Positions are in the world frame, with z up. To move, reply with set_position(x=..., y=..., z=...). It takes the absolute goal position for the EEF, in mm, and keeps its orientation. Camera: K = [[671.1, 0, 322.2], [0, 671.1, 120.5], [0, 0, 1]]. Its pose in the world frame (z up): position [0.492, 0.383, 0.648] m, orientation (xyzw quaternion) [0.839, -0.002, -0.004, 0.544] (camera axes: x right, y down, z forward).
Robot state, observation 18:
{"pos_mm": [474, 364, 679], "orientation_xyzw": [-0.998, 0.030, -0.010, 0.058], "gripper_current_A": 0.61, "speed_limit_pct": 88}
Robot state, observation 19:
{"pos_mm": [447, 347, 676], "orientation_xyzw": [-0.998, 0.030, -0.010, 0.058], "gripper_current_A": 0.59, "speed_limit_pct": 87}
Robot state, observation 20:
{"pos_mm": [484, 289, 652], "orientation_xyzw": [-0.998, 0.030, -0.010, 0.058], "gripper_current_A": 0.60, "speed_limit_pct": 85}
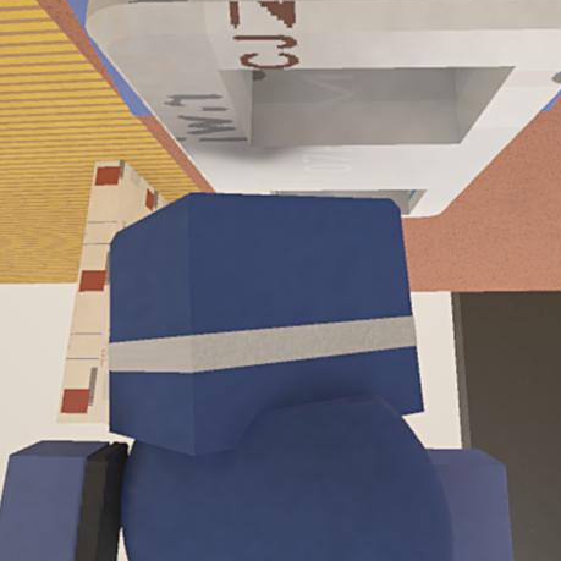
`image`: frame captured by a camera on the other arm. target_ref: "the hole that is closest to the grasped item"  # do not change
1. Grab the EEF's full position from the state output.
[484, 289, 652]
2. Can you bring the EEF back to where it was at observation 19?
set_position(x=447, y=347, z=676)
